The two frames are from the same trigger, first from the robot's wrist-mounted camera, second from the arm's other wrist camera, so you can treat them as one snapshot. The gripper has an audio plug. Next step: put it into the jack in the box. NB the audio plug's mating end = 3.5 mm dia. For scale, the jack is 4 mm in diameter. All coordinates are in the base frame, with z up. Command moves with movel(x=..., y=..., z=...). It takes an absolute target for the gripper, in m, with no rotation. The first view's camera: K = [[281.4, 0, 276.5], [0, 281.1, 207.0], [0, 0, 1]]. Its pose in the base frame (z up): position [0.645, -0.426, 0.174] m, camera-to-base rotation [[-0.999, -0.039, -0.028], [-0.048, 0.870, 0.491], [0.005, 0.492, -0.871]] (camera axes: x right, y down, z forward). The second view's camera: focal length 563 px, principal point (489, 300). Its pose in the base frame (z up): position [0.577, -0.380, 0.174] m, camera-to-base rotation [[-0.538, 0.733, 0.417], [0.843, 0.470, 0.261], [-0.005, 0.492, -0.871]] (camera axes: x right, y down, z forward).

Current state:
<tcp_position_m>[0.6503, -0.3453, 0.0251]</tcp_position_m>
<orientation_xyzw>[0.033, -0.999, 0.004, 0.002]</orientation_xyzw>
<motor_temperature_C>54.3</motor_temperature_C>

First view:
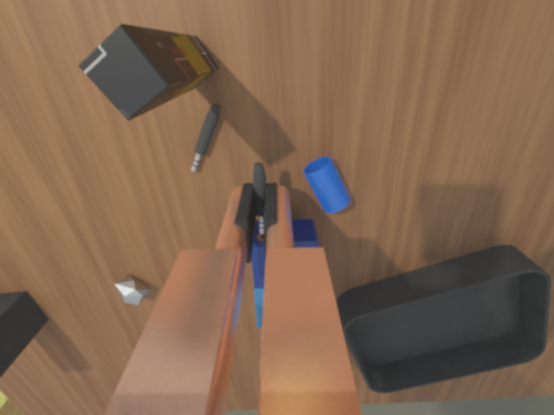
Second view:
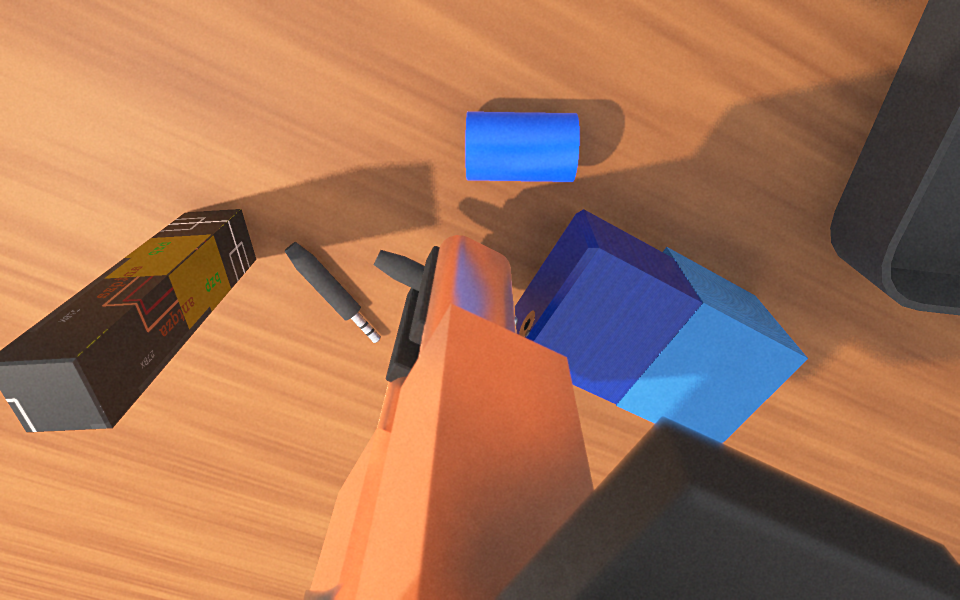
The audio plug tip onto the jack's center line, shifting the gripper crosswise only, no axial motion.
movel(x=0.6491, y=-0.3454, z=0.0250)

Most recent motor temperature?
54.3 C

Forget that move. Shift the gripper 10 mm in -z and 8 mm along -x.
movel(x=0.6423, y=-0.3453, z=0.0151)
